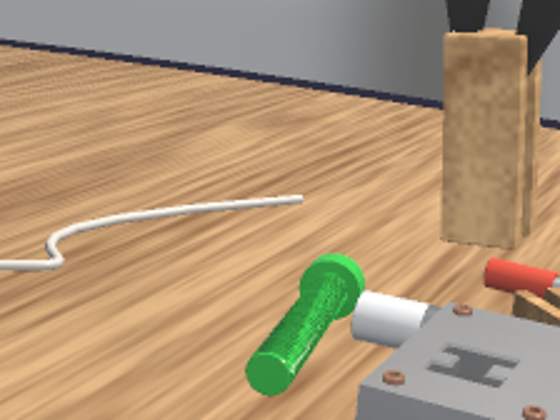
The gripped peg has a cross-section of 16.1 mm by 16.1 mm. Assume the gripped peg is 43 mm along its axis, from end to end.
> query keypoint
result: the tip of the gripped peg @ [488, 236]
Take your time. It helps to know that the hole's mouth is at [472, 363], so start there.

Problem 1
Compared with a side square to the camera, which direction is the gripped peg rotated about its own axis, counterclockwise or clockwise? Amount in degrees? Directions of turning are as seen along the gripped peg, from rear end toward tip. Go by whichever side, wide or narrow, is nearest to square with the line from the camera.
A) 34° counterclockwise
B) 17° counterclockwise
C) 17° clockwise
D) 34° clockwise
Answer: C
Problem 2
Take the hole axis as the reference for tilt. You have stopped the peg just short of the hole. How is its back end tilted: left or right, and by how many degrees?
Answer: Left, 5°
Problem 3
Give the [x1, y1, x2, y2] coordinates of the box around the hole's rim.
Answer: [427, 343, 515, 385]
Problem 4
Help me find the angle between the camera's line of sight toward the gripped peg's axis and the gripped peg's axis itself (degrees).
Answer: 75°
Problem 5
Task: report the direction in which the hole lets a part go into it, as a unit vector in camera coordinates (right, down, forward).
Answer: [-0.06, 0.95, 0.30]
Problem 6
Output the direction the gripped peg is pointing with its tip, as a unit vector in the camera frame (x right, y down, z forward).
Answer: [0.02, 0.97, 0.26]
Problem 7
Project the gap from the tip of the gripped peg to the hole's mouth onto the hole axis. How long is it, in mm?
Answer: 29.5 mm
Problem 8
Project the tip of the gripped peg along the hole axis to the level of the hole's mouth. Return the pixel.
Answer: [471, 363]
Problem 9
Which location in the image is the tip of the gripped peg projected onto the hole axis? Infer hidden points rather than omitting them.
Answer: [489, 236]
